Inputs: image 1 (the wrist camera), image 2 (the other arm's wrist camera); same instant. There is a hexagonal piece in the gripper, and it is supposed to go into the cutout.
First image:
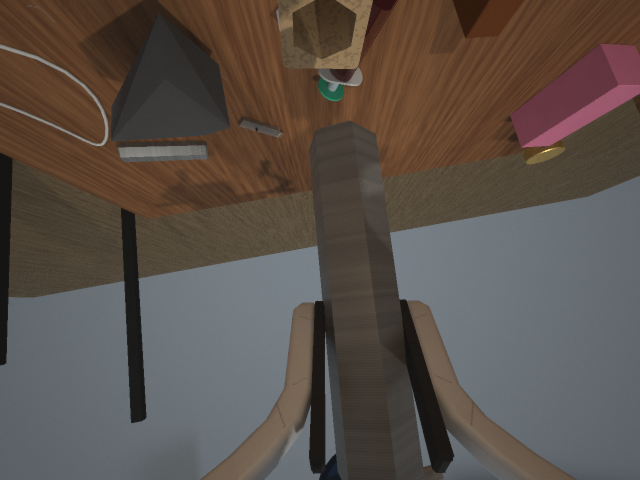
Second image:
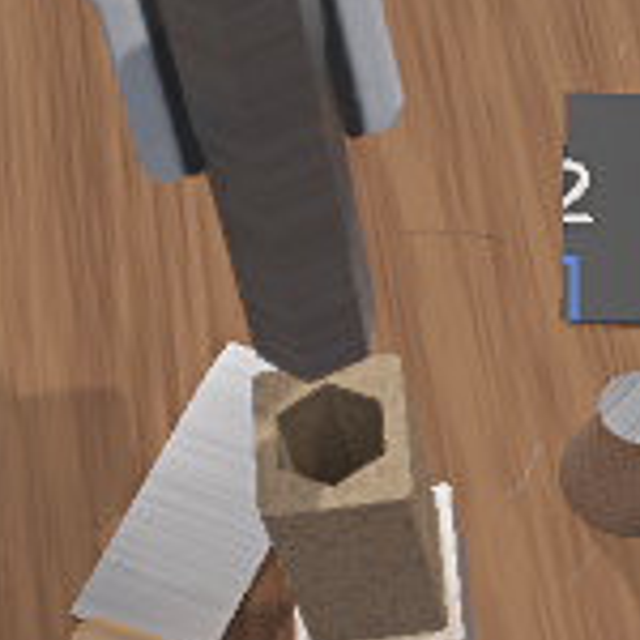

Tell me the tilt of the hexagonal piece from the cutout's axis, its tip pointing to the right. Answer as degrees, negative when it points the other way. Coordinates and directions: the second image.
-2.5

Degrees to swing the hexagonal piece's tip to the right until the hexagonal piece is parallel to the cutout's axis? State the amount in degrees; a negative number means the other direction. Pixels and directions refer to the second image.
2.5

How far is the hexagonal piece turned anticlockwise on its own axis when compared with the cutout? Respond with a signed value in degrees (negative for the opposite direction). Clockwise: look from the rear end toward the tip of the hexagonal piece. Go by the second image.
-8.7

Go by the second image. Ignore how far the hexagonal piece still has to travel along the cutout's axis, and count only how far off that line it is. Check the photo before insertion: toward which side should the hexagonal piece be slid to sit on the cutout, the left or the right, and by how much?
The left, 2.2 mm

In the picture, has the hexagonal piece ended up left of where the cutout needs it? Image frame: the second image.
No

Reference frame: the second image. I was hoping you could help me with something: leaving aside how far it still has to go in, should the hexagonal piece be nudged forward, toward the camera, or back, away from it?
back

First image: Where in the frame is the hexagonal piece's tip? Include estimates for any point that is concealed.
(340, 138)

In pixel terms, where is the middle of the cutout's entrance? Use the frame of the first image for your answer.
(323, 30)

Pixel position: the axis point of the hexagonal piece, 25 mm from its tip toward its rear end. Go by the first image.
(353, 247)

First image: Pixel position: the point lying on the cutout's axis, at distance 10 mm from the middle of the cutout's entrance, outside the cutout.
(325, 67)

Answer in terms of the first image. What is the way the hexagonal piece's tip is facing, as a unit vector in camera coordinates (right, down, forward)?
[-0.09, -0.98, 0.20]

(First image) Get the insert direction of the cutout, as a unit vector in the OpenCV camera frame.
[-0.05, -0.98, 0.21]

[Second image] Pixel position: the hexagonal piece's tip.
(317, 334)

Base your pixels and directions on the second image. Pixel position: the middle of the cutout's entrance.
(330, 434)

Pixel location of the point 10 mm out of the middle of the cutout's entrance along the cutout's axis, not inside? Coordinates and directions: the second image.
(316, 391)

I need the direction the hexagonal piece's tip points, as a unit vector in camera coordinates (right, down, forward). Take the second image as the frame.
[0.10, 0.44, 0.89]

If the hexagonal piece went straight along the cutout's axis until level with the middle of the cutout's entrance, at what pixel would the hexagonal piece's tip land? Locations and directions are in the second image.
(352, 450)

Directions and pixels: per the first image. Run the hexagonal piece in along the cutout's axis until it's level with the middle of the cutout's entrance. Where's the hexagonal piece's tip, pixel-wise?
(334, 42)

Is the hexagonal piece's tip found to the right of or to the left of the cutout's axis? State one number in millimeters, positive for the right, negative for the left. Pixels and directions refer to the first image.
2.4

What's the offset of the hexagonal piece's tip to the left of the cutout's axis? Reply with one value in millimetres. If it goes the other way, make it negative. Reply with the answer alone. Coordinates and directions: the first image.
-2.4
